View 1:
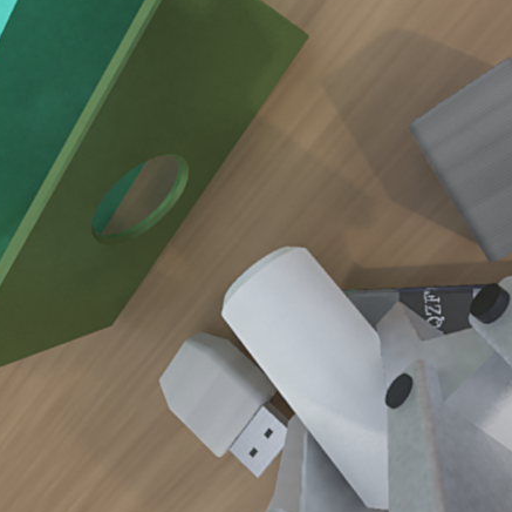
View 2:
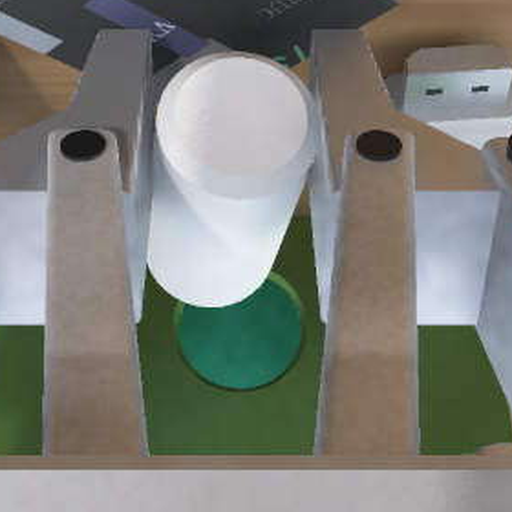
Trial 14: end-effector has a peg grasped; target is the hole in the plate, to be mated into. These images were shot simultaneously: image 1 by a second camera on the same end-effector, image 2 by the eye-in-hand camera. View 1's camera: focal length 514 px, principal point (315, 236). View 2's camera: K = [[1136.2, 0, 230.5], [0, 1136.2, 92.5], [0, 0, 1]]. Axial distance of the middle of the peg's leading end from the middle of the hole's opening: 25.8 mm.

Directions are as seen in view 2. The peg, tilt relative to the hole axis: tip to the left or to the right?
Left
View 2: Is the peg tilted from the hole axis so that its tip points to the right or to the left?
Left
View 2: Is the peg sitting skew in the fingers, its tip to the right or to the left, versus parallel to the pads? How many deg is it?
6.0° left
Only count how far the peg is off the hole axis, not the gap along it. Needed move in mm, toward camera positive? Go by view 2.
2 mm
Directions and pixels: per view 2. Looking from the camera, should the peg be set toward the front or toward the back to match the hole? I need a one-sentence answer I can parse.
It should be set toward the front.
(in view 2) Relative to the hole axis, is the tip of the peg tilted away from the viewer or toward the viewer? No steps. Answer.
Away
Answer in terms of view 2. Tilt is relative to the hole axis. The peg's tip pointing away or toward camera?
away
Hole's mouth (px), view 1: (143, 200)
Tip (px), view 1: (259, 274)
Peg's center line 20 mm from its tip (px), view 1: (331, 365)
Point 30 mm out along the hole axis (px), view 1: (256, 312)
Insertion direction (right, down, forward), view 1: [-0.72, -0.66, 0.20]
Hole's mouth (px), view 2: (239, 325)
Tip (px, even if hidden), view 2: (208, 248)
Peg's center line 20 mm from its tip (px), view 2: (222, 192)
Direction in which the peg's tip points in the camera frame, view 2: [-0.10, 0.47, 0.88]
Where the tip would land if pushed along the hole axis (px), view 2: (211, 315)
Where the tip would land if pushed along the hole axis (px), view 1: (162, 181)
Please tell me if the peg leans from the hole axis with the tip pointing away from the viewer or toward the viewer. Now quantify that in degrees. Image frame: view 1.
1.2° away
